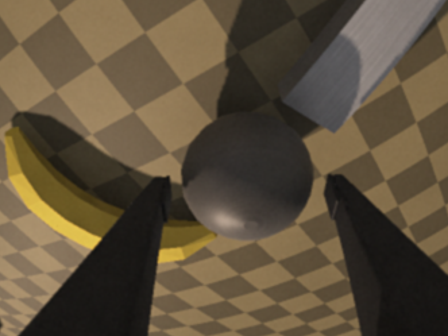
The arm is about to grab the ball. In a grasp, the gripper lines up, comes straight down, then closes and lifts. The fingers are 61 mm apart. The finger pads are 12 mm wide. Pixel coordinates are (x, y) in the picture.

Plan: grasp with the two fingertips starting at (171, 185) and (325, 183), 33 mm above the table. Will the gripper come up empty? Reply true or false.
false
